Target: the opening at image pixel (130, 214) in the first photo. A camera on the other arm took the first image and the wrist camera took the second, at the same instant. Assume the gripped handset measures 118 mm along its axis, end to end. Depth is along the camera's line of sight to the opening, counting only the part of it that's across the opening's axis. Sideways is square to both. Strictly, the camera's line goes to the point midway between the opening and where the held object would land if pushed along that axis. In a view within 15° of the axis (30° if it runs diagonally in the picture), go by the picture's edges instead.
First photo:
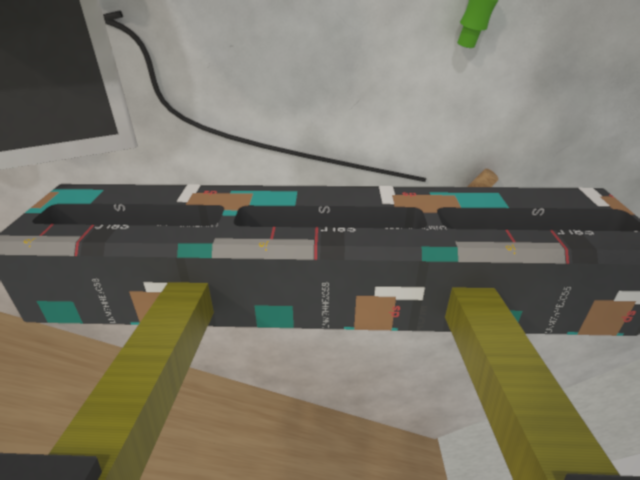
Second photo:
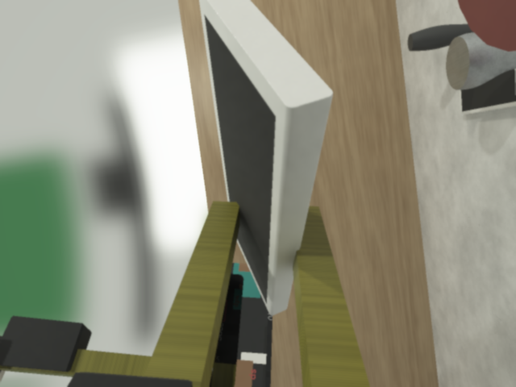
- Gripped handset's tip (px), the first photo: [49, 156]
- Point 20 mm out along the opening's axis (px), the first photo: [110, 147]
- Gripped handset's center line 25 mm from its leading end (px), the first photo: [12, 67]
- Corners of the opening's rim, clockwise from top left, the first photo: [27, 224], [51, 203], [226, 204], [217, 226]
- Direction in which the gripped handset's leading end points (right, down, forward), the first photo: [0.01, 0.81, 0.58]
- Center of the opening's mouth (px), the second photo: [227, 326]
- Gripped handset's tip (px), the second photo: [257, 265]
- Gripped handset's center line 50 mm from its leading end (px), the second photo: [256, 210]
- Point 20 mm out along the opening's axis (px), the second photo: [224, 314]
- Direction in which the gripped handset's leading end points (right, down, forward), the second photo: [0.02, 0.57, 0.82]
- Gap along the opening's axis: 12.0 mm
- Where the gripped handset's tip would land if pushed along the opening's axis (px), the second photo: [257, 275]
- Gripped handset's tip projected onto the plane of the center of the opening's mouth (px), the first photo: [63, 192]
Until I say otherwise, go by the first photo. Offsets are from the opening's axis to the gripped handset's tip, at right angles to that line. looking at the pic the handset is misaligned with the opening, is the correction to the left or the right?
to the right
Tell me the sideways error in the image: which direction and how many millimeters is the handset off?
Left, 15.3 mm
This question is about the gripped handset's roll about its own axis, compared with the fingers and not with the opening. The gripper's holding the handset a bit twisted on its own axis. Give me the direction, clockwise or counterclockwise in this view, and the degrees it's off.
Counterclockwise, 27°
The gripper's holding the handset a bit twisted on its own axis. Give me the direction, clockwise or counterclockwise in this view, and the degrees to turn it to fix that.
Clockwise, 27°
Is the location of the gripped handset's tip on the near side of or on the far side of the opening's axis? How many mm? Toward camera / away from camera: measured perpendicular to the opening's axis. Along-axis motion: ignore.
Far side, 25.5 mm
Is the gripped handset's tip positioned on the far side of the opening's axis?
Yes
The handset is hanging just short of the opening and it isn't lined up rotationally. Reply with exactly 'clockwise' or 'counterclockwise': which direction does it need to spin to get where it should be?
clockwise
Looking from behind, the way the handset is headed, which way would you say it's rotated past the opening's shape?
Counterclockwise.
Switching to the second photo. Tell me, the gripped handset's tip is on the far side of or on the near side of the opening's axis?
Far side
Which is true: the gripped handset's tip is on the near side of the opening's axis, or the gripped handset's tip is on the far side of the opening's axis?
Far side
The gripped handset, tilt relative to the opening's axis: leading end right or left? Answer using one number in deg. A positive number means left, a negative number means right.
-1
